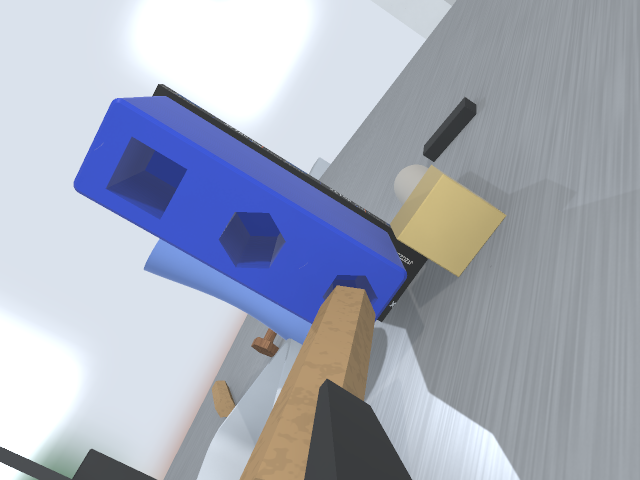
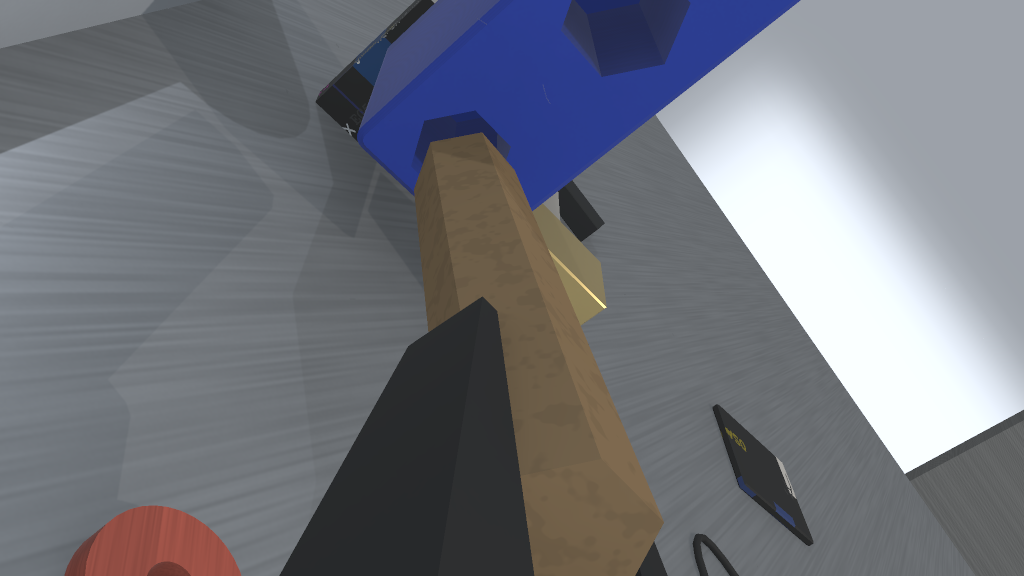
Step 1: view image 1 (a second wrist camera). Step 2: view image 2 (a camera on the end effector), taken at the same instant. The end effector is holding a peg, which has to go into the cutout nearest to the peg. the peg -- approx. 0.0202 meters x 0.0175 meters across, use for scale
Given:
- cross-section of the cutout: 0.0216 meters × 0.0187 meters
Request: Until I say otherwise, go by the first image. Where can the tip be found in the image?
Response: [347, 310]
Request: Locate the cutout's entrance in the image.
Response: [350, 297]
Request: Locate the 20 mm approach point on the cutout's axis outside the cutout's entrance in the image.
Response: [353, 320]
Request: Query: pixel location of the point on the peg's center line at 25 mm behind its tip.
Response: [340, 336]
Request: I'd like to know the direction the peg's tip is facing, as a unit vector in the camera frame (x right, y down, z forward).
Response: [0.16, -0.22, 0.96]
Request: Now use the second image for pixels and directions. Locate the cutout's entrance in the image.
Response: [460, 156]
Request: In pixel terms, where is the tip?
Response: [464, 179]
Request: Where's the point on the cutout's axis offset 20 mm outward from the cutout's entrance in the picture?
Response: [455, 200]
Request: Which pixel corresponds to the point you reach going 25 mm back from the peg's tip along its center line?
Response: [476, 226]
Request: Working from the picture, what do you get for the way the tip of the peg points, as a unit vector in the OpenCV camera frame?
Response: [-0.13, -0.43, 0.89]
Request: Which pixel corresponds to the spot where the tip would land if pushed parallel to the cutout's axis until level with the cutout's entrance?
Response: [467, 150]
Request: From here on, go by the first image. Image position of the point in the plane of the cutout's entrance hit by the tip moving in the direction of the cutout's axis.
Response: [345, 295]
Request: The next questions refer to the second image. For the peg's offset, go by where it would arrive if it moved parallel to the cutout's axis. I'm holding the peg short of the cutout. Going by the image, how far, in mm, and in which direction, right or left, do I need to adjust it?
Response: 1 mm, left
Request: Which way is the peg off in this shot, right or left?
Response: It's off to the right.
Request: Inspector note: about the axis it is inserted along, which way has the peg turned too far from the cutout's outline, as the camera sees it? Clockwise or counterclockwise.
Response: clockwise
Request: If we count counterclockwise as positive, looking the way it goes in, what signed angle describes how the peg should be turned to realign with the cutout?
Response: 4°
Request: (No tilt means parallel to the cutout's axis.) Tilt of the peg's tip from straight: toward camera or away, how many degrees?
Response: Away, 8°
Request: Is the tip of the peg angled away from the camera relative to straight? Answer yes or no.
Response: yes
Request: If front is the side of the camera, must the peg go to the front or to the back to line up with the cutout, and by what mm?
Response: To the back, 2 mm.
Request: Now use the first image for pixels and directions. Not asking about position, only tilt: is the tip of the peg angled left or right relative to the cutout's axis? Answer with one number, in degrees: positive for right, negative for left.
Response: 8
